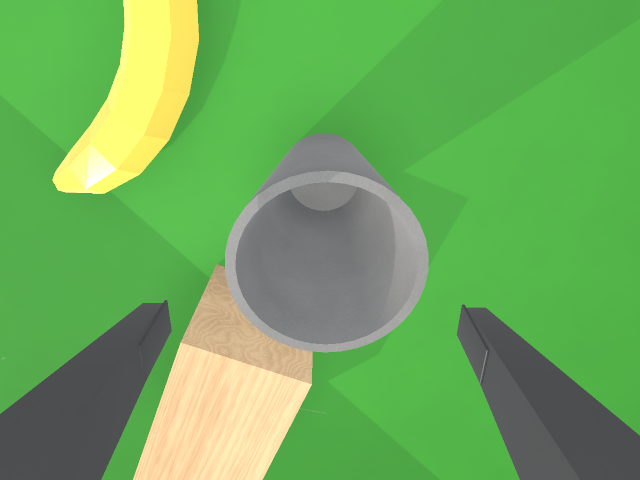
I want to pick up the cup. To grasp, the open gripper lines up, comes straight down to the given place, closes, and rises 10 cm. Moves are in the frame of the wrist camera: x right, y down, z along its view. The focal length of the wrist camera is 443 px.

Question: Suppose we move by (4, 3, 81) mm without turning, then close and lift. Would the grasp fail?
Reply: Yes

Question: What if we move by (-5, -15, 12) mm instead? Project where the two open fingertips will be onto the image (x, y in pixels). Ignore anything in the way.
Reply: (165, 261) and (429, 265)

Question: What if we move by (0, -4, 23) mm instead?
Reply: (193, 290) and (437, 294)

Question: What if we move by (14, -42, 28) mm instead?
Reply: (237, 178) and (473, 182)

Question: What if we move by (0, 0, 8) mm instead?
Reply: (178, 311) and (451, 314)
